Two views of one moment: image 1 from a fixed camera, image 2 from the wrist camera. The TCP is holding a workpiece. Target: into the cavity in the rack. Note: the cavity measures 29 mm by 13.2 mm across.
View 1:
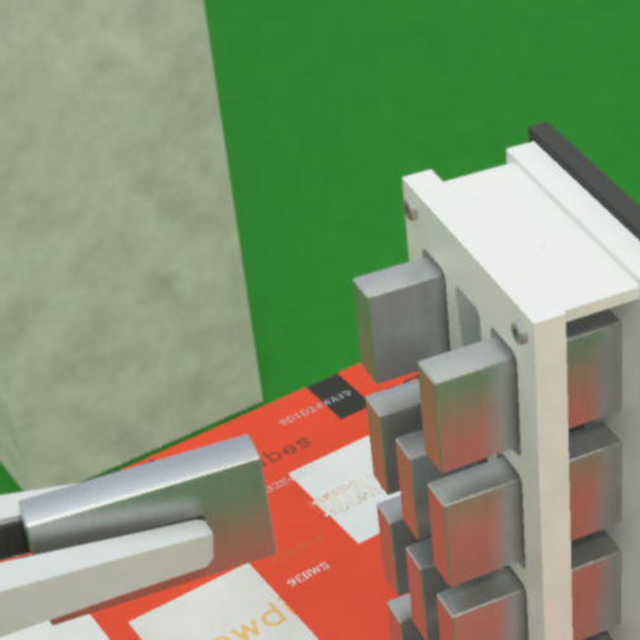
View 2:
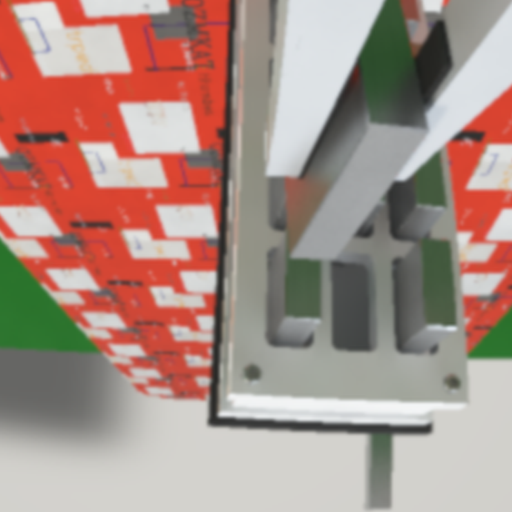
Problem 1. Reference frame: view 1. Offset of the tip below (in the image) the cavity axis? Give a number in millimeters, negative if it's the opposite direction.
+15

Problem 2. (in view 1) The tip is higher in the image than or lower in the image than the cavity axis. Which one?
lower

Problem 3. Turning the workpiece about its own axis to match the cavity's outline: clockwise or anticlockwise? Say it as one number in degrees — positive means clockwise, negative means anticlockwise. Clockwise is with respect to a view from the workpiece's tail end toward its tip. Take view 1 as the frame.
+3

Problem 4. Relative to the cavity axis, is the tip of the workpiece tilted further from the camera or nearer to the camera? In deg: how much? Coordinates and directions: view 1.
2 deg nearer

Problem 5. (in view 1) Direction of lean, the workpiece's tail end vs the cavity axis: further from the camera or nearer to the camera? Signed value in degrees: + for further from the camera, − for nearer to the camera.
+2

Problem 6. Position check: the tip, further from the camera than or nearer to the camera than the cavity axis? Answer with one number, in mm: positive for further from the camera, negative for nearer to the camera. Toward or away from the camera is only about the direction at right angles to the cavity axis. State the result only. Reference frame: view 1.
-20
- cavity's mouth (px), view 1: (470, 349)
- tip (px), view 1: (263, 494)
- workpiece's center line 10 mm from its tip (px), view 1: (214, 509)
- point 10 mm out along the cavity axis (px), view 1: (429, 362)
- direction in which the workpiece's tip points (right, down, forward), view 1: [0.90, -0.25, 0.37]
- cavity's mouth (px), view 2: (354, 300)
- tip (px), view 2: (308, 200)
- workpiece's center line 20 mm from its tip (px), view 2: (337, 147)
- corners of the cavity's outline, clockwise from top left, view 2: (330, 251), (374, 254), (378, 352), (331, 350)
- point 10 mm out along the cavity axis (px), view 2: (364, 288)
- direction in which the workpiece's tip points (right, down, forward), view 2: [-0.08, 0.40, 0.91]
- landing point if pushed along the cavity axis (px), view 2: (264, 298)
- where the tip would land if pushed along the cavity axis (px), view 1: (520, 406)

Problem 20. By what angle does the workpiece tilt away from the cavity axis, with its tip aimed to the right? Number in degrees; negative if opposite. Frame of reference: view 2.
-3

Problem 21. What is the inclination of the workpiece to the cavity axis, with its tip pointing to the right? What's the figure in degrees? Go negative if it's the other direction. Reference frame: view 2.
-3
